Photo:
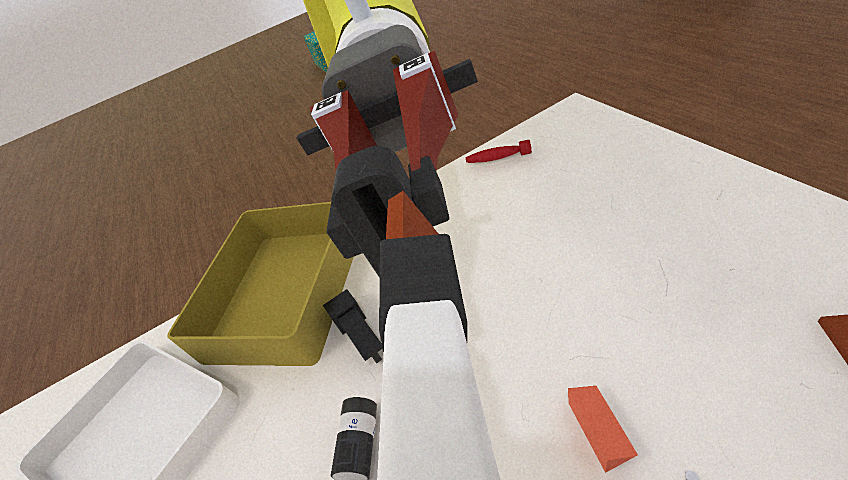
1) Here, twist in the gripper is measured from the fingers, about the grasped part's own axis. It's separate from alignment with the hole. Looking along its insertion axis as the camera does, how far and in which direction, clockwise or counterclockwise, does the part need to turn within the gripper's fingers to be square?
It needs to turn 31° clockwise in the fingers.

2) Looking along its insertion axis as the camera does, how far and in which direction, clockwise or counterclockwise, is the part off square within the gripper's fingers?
It's 31° counterclockwise off square in the fingers.

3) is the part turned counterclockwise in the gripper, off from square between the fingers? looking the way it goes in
yes

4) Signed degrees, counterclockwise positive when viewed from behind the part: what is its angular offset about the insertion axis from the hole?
+12

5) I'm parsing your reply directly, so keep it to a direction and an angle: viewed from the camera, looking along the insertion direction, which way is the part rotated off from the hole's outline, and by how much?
counterclockwise 12°

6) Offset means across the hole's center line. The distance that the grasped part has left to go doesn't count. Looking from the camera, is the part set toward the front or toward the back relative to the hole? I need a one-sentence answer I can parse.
It is set toward the front.

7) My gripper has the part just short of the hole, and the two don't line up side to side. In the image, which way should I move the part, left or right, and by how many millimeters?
Left, 13.4 mm

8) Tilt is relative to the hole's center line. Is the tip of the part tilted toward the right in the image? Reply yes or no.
yes

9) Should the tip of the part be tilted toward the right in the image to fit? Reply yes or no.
no

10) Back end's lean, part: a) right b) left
b
